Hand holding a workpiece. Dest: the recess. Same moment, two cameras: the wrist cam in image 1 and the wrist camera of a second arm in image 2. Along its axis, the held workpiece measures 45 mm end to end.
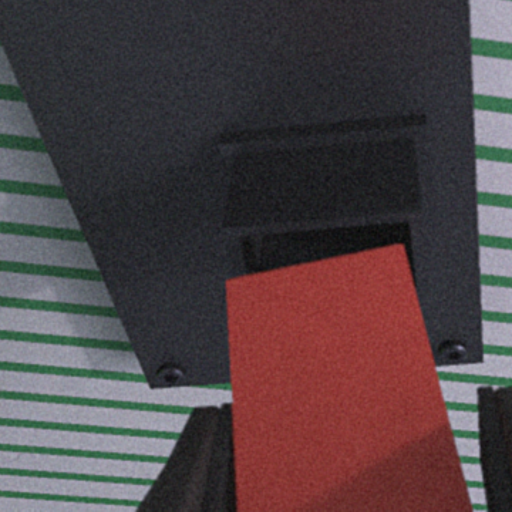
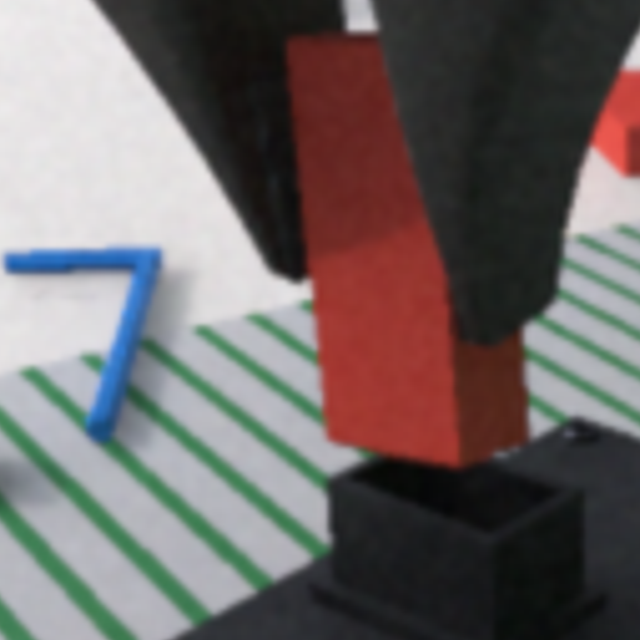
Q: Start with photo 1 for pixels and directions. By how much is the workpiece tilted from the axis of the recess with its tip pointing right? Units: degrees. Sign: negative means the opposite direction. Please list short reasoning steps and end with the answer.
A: Tip at [320, 286]
20 mm back along its center line: [348, 462]
If it were straight, that would be at [314, 457]
The difference has a component of 34.0 px right
At about 10.11 px/mm, that's 34.0 / 10.11 = 3.4 mm
Its back end leans asin(3.4 / 20) = 10° that way, so its tip points left
=> -10

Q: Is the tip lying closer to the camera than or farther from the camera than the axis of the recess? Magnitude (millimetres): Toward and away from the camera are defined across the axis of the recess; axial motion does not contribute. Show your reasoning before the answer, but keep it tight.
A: Photo 1: tip at [320, 286], recess at [329, 262]
Photo 2: tip at [428, 444], recess at [453, 484]
Let g be the gap along the axis, d the offset away from photo 1's camera, and s the offset to the right in photo 1
s ≈ -1.1 mm
In photo 1 it looks 2.6 mm out along the axis: 0.77 g + 0.64 d = 2.6
In photo 2 it looks -2.7 mm across the axis (right is positive): 0.78 d - 0.63 s = -2.7
Solving: g = 7.0 mm, d = -4.4 mm
=> closer, 4.4 mm

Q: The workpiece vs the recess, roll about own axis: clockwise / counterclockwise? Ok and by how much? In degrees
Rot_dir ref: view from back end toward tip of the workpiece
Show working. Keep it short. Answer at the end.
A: Across its tip, its midline runs from [239, 302] to [399, 269]
Matched to the recess, that would run from [239, 303] to [399, 268]
So it's rolled about 1° clockwise
=> clockwise, 1°

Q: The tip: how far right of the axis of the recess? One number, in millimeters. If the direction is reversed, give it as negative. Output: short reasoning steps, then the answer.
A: Tip at [320, 286], recess at [329, 262]
Gap along the axis ≈ 7.0 mm
Pushed straight in, it lands at [321, 240]
Its miss has a component of 8.4 px left
Scale that way ≈ 7.75 px/mm
Offset = 8.4 / 7.75 = 1.1 mm
=> -1.1

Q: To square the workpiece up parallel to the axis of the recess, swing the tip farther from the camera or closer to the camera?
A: farther

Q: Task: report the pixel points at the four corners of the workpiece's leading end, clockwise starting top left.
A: [231, 278], [397, 244], [401, 293], [246, 326]

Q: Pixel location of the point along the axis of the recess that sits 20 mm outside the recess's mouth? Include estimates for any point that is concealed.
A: [326, 412]

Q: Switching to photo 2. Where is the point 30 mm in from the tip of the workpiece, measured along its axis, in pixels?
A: [405, 174]

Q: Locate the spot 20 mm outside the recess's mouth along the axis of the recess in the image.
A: [447, 323]

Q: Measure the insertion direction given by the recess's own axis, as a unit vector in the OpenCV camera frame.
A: [-0.02, 0.90, 0.44]

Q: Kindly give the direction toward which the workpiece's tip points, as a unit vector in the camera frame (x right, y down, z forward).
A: [0.04, 0.96, 0.28]

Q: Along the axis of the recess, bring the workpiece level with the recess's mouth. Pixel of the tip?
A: [430, 499]
